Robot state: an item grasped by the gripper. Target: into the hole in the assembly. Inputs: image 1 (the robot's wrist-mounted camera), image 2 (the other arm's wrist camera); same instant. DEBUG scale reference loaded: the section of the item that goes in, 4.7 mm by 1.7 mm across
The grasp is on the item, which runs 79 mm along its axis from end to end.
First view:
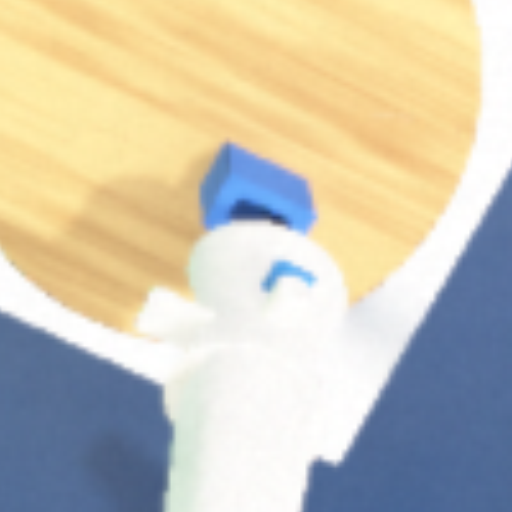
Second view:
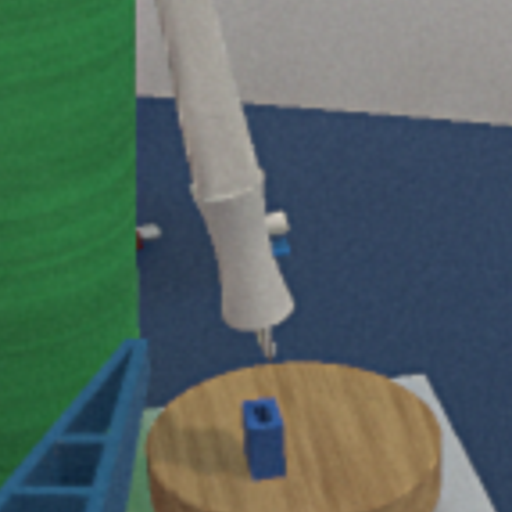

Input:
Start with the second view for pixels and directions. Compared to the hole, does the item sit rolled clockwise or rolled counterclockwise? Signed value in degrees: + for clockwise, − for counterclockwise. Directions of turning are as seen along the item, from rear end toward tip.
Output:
-1
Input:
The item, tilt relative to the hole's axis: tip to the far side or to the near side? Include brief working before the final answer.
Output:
If it were straight, the item would be seen about 61° from end-on
It's seen about 63° from end-on
Its rear end leans 63 - 61 = 2° to the far side, so its tip points to the near side
Answer: Near side
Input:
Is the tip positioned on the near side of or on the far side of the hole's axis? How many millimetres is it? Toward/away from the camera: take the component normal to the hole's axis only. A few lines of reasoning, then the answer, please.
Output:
The second view: tip at (269, 358), hole at (262, 413)
The first view: tip at (273, 240), hole at (260, 220)
Let g be the gap along the axis, d the offset away from the second view's camera, and s the offset to the right in the second view
s ≈ 1.5 mm
In the second view it looks 7.8 mm out along the axis: 0.85 g + 0.52 d = 7.8
In the first view it looks 1.7 mm out along the axis: 0.33 g - 0.68 d - 0.65 s = 1.7
Solving: g = 8.9 mm, d = 0.4 mm
Answer: Far side, 0.4 mm
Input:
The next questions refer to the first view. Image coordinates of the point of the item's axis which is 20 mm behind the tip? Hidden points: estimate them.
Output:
(255, 359)
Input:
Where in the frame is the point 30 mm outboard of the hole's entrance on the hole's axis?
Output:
(284, 355)
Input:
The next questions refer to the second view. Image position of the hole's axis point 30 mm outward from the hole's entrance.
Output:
(252, 224)
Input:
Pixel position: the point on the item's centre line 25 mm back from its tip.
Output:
(230, 197)
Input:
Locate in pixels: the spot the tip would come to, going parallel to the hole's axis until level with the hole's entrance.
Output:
(272, 411)
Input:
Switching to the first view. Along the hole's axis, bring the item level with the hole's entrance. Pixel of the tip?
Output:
(266, 203)
